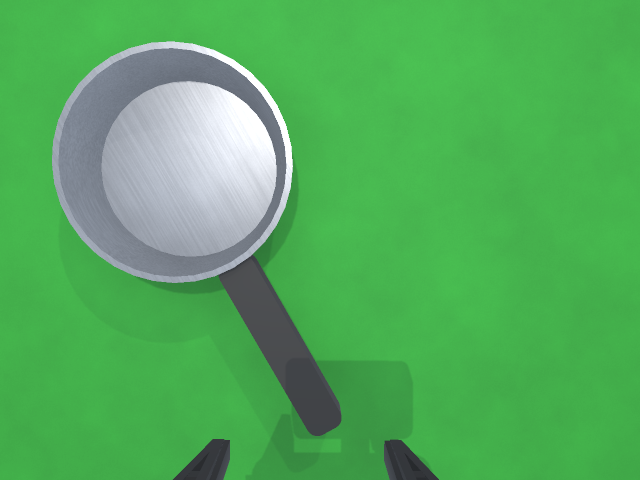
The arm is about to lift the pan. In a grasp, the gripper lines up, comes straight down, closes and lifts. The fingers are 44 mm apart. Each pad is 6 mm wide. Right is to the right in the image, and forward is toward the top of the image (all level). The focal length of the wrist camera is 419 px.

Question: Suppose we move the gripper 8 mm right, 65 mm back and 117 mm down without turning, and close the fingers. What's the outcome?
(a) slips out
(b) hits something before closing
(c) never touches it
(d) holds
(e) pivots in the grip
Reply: c

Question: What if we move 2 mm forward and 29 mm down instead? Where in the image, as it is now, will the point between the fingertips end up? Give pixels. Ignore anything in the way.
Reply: (308, 396)

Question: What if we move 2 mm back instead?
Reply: (307, 455)

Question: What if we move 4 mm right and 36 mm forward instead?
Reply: (319, 326)

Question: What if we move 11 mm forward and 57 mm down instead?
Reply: (308, 348)
